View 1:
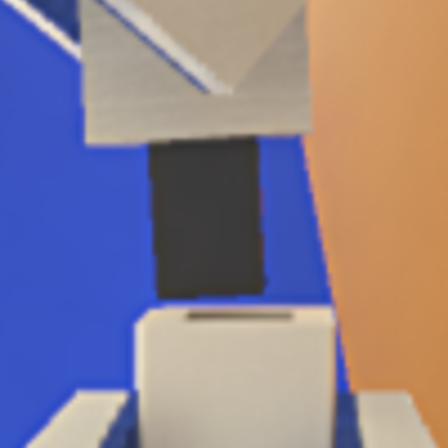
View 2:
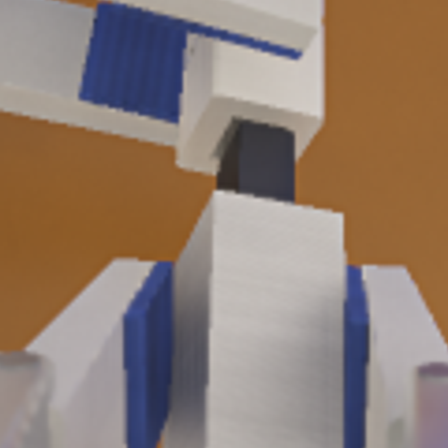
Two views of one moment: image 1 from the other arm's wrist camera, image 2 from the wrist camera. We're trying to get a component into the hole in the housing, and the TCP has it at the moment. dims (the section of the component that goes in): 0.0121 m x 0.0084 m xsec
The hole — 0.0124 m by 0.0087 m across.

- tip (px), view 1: (212, 294)
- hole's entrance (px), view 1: (238, 315)
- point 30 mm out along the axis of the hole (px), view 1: (237, 50)
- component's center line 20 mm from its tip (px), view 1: (202, 118)
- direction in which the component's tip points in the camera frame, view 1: [0.05, 0.97, 0.23]
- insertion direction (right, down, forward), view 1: [0.00, 0.97, 0.24]
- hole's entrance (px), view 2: (247, 143)
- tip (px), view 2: (255, 146)
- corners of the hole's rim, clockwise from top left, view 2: (233, 116), (287, 128), (261, 168), (209, 157)
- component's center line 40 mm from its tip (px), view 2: (251, 384)
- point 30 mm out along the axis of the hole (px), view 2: (240, 316)
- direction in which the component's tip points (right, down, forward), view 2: [0.00, -0.89, 0.45]
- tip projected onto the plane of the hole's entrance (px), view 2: (255, 133)
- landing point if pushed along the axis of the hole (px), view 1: (212, 315)

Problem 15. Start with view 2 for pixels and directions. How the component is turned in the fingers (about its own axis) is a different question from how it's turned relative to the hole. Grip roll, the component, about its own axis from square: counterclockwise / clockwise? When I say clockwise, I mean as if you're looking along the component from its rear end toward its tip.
clockwise

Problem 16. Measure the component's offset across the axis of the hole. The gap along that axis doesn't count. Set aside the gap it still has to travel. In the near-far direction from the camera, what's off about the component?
It's too near the camera.

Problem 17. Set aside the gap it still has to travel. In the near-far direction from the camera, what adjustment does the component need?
Move it farther from the camera.

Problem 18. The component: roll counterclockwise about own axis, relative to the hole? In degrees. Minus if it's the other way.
1

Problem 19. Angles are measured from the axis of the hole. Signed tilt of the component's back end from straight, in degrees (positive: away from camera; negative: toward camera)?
-3°
